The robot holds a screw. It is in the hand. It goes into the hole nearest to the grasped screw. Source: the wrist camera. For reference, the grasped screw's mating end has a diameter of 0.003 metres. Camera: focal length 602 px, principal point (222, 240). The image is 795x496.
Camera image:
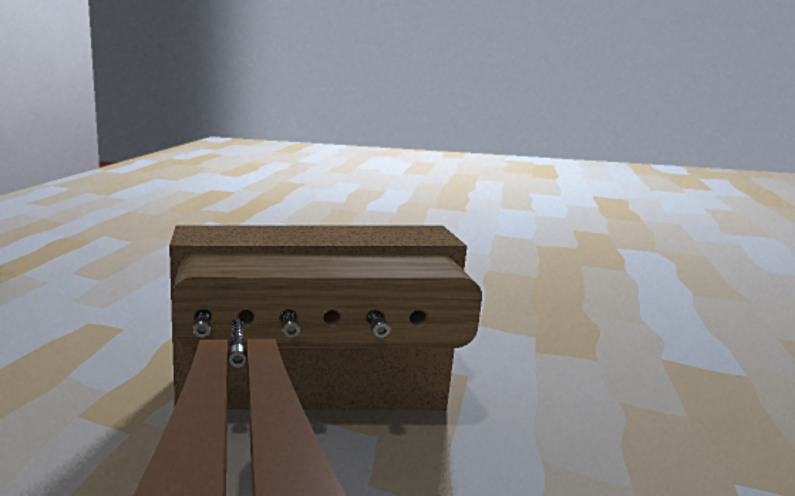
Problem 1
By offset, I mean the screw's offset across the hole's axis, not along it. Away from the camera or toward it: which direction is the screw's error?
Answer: Toward the camera.

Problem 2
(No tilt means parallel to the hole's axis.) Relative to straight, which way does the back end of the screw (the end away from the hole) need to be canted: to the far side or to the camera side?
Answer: Camera side

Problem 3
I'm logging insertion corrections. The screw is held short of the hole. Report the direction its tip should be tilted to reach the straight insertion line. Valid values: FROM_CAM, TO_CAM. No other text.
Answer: FROM_CAM

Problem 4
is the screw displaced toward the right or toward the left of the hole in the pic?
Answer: toward the left

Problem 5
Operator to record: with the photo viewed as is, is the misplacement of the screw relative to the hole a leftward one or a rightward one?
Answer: Leftward
